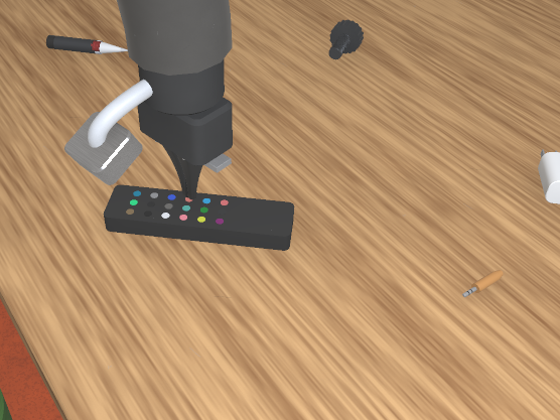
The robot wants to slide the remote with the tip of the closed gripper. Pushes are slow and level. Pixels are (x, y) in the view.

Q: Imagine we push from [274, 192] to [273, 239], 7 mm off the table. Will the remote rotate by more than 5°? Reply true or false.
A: true
